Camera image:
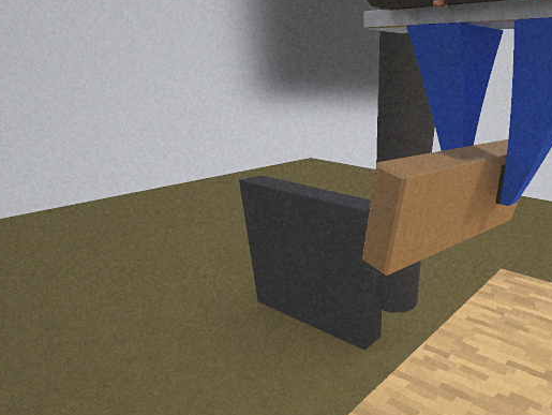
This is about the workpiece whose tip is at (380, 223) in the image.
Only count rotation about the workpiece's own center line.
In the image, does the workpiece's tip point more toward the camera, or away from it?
toward

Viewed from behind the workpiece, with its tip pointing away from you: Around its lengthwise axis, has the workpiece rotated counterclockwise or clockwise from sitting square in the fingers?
counterclockwise

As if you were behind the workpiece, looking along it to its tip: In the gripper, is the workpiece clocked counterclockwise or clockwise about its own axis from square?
counterclockwise
